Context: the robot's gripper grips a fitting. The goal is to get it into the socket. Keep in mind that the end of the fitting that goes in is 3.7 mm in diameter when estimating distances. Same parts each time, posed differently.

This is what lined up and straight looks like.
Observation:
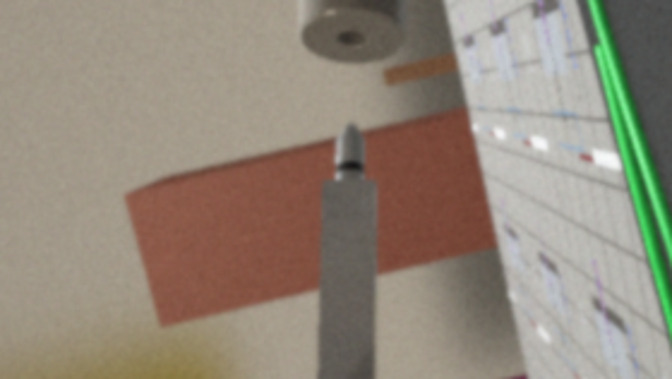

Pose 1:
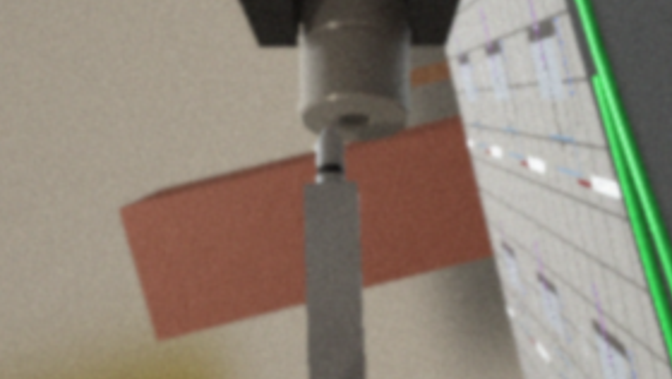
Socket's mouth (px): [355, 120]
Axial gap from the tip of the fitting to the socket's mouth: 1.2 mm
